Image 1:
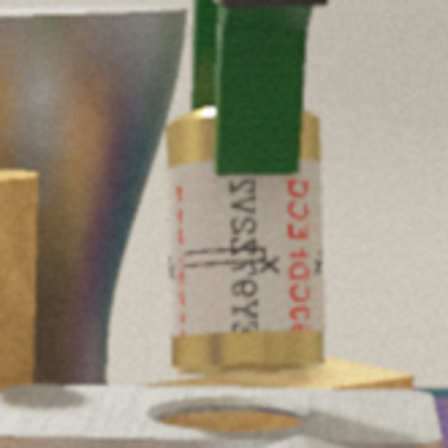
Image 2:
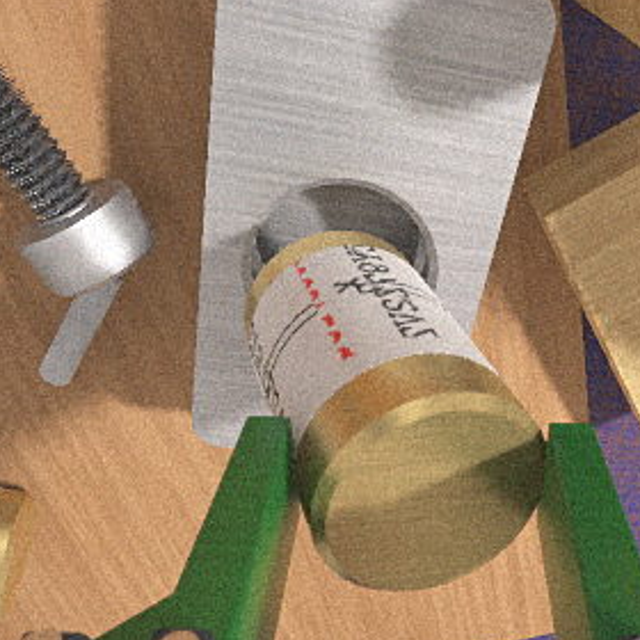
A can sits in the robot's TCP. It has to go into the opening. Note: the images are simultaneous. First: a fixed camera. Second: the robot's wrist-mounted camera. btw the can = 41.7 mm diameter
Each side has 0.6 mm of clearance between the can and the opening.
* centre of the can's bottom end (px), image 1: (247,372)
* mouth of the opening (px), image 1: (230,413)
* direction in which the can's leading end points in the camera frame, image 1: [0.03, 1.00, 0.05]
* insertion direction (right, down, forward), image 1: [0.02, 0.96, 0.26]
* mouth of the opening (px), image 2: (341,274)
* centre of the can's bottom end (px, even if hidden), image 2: (333,313)
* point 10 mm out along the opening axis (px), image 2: (343,293)
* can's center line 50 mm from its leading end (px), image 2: (401,437)
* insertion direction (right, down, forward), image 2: [-0.13, -0.57, 0.81]
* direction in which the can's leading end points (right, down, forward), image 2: [-0.34, -0.55, 0.76]
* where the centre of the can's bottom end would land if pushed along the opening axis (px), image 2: (332,290)
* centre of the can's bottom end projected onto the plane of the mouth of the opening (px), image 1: (247,414)
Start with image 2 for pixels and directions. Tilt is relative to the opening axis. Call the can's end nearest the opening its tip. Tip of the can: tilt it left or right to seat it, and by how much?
Right by 12°
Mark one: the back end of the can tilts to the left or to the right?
right
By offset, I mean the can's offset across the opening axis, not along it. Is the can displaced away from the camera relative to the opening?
Yes
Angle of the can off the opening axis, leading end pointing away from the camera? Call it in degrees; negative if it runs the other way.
0
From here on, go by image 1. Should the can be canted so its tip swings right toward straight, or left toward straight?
Left
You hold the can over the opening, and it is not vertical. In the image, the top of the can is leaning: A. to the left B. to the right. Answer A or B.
A
